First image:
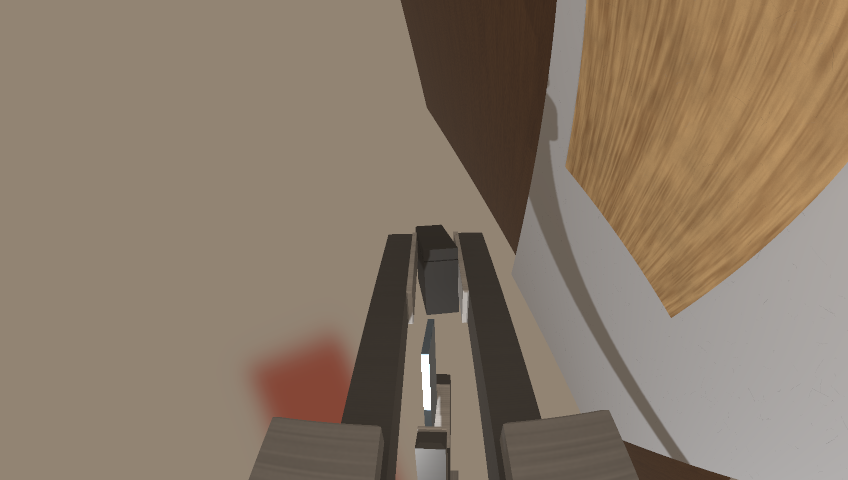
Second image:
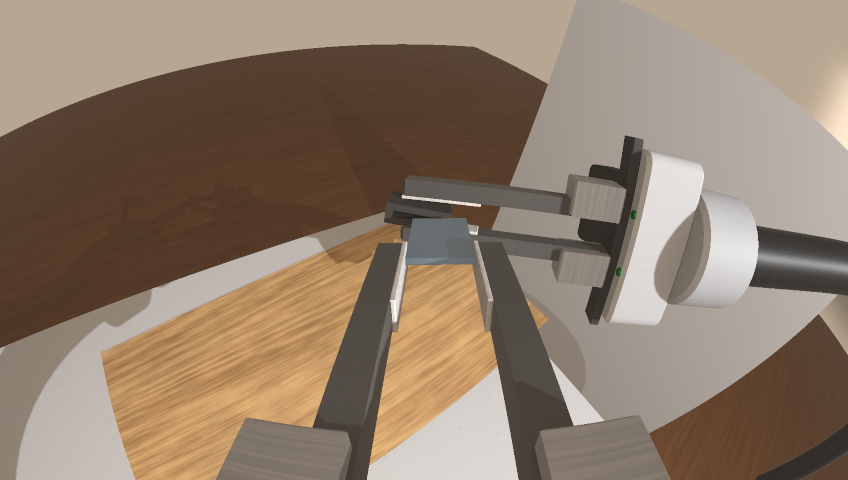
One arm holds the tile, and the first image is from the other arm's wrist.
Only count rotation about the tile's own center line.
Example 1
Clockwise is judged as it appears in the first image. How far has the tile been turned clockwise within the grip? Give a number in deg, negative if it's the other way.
0.0
